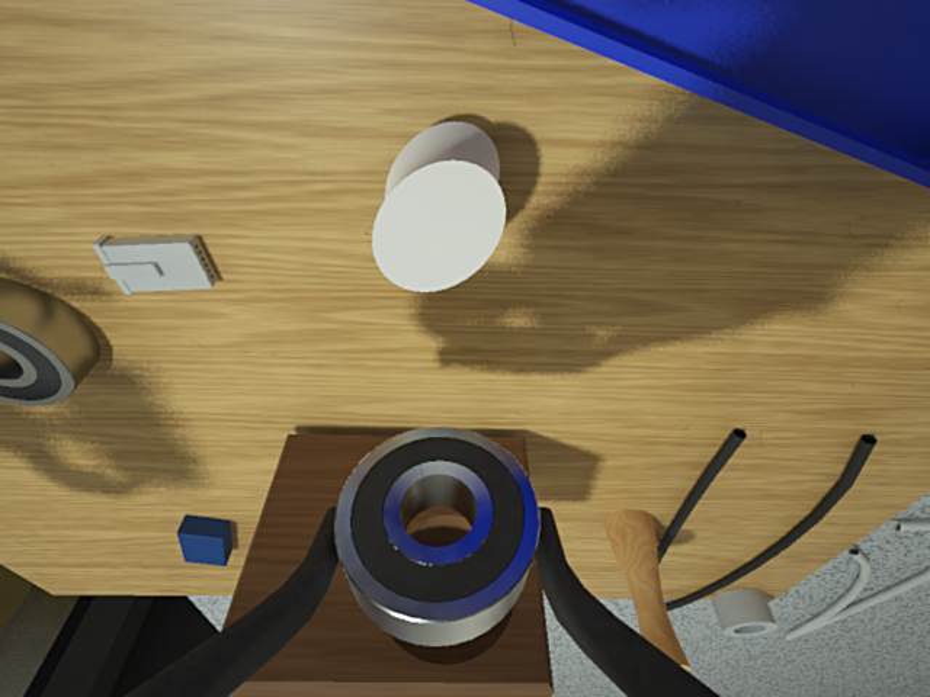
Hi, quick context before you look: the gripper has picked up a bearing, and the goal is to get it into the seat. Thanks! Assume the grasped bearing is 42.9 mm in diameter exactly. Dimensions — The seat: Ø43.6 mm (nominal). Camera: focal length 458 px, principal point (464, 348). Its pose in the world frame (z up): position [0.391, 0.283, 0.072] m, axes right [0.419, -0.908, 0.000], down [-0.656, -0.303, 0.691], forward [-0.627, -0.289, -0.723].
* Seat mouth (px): (447, 581)
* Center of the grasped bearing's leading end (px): (439, 539)
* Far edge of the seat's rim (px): (446, 515)
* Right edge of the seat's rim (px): (516, 579)
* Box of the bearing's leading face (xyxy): [345, 460, 530, 645]
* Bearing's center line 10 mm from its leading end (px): (438, 519)
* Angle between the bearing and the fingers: 63 deg
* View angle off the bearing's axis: 24 deg
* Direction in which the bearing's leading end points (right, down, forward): [-0.03, 0.72, 0.69]
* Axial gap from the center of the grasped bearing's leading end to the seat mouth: 45.6 mm
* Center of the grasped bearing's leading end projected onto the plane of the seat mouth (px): (440, 605)

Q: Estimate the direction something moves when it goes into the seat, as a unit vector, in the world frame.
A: [-0.92, -0.39, 0.00]

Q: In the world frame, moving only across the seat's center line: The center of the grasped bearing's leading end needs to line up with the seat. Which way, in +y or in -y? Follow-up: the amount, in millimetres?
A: 1.7 mm -y

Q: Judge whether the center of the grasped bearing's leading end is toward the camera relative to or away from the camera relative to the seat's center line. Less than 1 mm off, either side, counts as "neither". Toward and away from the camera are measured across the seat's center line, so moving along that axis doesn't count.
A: Toward

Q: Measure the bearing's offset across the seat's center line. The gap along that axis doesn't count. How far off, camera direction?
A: 6.6 mm too close to the camera.

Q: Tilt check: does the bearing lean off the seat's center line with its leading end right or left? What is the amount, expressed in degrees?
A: 0 deg

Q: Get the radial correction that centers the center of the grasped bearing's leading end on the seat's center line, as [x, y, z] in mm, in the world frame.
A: [0.7, -1.7, -6.7]

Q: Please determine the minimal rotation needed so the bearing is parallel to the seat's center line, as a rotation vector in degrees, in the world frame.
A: [0, 0, 0]

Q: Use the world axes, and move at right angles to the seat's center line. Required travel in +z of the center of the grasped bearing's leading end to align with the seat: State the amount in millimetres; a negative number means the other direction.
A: -6.7
